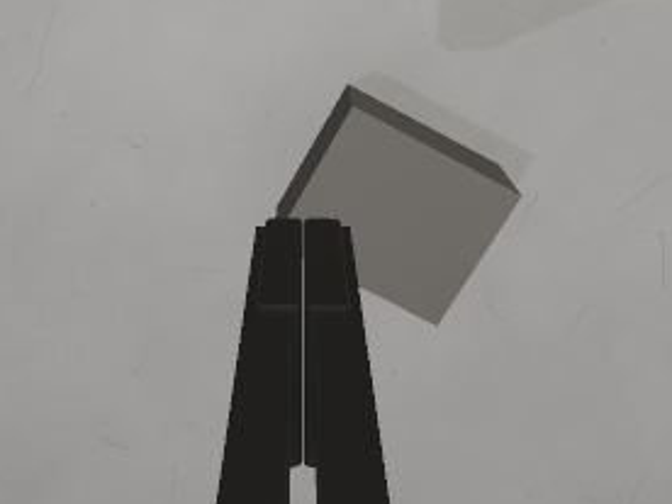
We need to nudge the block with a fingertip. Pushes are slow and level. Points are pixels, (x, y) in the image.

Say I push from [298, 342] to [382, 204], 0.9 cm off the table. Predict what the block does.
It slides along with almost no turn.
